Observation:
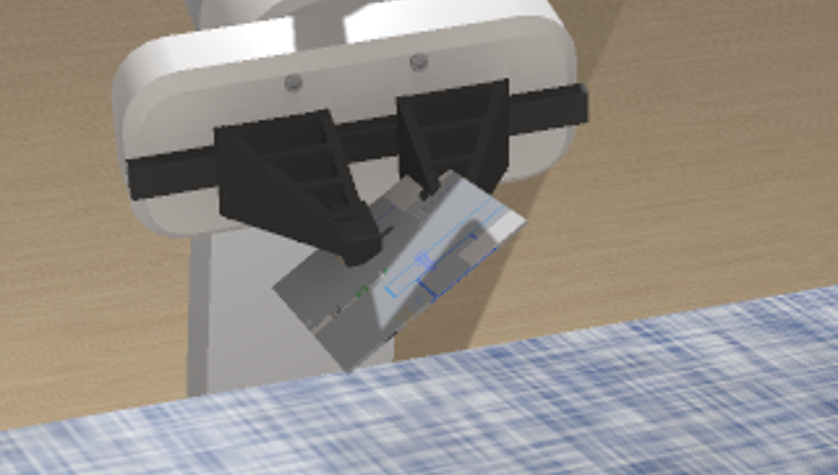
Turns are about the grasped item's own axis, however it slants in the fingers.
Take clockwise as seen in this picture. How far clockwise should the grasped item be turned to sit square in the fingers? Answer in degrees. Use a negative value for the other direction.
+30
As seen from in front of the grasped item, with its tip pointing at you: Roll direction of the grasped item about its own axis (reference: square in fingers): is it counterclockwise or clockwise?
Counterclockwise
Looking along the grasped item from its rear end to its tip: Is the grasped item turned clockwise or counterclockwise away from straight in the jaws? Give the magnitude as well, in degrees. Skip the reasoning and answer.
30° clockwise
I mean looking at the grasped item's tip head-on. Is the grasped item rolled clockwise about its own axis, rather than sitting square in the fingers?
No
